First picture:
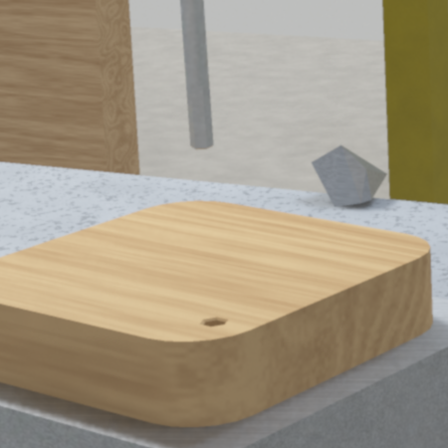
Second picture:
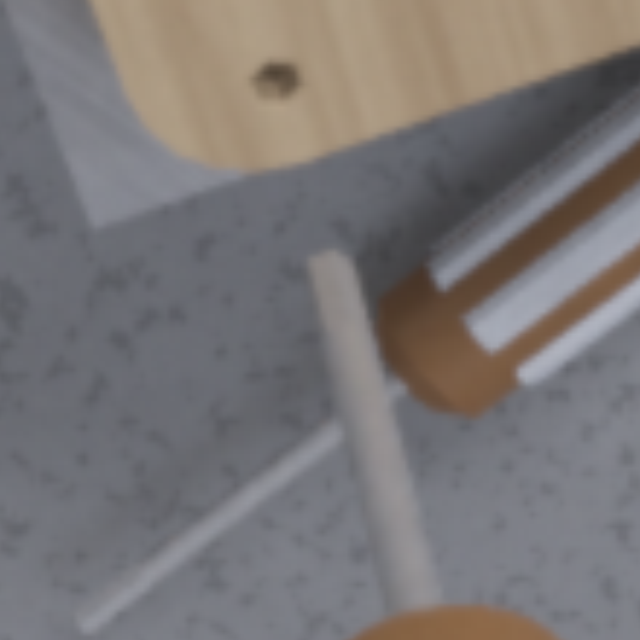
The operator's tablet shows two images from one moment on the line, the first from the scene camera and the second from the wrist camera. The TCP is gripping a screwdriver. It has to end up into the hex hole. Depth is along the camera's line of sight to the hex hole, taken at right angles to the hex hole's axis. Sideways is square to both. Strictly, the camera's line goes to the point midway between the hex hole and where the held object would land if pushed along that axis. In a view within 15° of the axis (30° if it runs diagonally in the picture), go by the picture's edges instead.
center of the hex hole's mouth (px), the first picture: [214, 321]
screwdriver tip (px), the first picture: [202, 147]
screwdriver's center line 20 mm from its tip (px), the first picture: [193, 19]
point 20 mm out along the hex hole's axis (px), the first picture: [207, 198]
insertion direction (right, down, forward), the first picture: [0.04, 0.98, 0.21]
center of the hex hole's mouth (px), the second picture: [276, 84]
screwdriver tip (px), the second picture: [328, 268]
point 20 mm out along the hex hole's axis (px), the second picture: [317, 207]
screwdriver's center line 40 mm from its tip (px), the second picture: [415, 609]
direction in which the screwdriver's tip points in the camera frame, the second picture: [0.05, -0.59, 0.81]
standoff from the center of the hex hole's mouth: 28.3 mm
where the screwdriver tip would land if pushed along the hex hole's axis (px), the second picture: [269, 88]
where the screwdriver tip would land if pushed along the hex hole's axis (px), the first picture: [212, 323]
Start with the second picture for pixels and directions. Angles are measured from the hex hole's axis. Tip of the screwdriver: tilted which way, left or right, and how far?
2° to the right
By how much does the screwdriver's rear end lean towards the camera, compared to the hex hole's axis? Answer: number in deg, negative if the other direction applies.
-1
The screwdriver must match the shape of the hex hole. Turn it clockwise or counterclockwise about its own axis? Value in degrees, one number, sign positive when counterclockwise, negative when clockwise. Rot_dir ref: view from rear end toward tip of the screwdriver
23
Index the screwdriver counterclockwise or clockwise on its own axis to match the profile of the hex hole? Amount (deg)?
counterclockwise, 23 deg
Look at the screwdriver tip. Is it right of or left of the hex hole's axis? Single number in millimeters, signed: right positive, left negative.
-0.6
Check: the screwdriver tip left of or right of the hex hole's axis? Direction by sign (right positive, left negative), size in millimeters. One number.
-0.6
